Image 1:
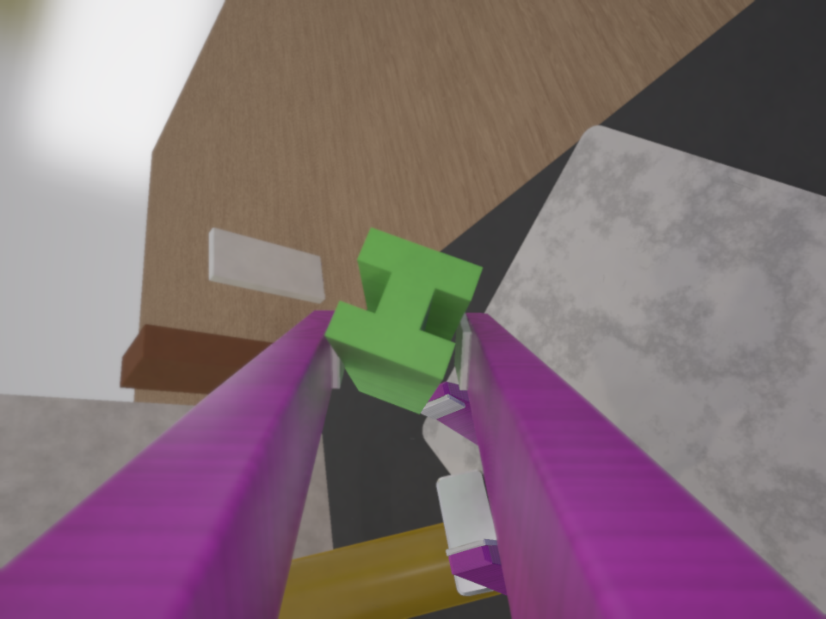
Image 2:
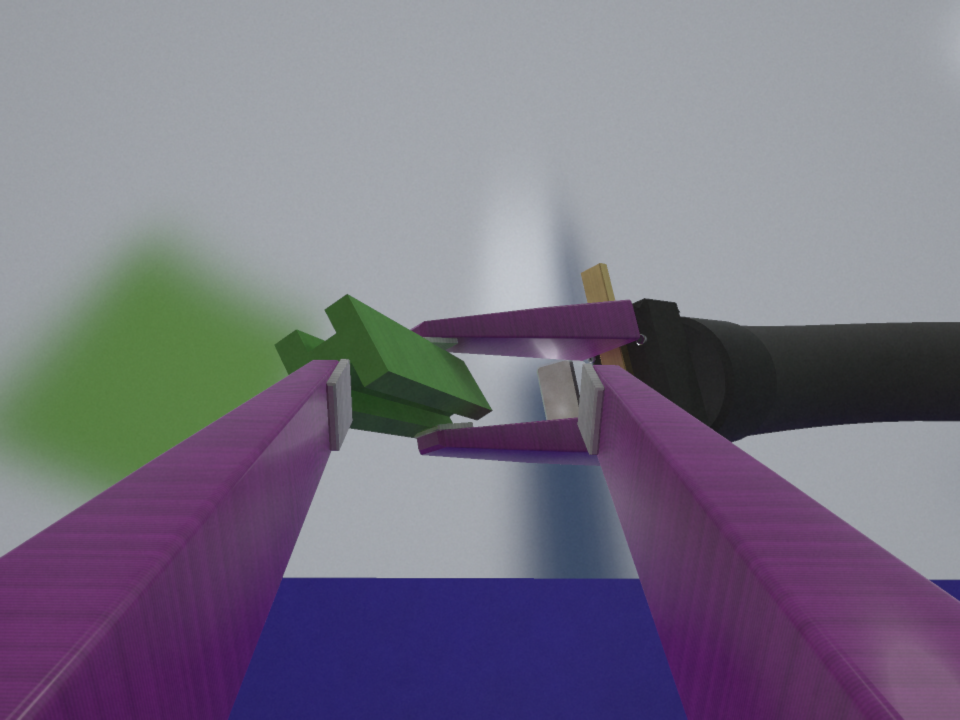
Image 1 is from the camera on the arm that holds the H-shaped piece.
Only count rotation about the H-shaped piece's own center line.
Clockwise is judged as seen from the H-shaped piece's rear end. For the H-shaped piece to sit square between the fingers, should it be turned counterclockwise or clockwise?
counterclockwise
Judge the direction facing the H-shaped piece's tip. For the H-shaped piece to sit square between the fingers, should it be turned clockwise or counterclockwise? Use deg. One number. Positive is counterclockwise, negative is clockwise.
-20
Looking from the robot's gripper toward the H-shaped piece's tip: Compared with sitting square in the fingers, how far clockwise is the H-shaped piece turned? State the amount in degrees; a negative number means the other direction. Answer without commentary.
20
